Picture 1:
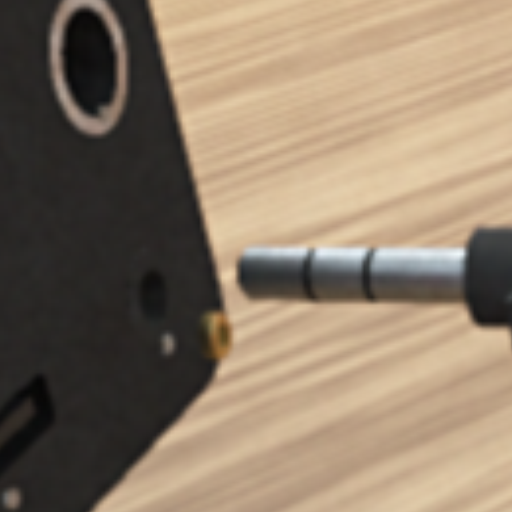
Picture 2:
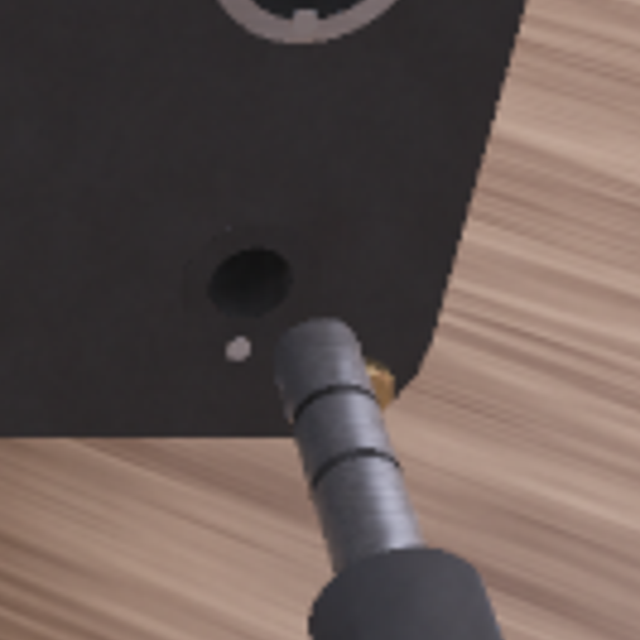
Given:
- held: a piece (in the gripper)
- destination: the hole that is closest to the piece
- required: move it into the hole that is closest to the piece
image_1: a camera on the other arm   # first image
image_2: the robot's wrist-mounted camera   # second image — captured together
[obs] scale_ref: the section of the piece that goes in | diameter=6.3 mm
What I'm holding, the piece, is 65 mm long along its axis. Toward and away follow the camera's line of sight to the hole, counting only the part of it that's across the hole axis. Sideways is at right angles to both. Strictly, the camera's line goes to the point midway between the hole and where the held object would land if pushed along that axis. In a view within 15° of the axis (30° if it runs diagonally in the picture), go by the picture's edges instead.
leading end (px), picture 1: x=244, y=274
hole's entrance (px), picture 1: x=153, y=297
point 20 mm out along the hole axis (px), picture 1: x=306, y=299
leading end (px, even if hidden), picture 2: x=312, y=346
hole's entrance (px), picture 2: x=250, y=283
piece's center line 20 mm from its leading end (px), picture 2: x=365, y=515
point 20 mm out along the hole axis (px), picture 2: x=295, y=437
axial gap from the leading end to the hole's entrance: 11 mm
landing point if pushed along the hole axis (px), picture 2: x=286, y=262
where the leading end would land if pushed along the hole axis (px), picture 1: x=158, y=273

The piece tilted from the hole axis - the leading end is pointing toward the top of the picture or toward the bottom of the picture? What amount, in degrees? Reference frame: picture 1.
0.0°

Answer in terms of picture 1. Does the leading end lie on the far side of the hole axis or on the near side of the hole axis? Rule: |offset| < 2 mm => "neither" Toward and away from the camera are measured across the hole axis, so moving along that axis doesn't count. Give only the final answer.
neither

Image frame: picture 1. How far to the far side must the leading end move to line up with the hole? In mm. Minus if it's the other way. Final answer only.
-1

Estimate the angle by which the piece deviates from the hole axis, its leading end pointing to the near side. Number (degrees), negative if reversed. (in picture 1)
0.0

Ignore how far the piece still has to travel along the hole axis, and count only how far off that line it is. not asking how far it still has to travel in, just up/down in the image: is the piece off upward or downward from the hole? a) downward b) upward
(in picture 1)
b
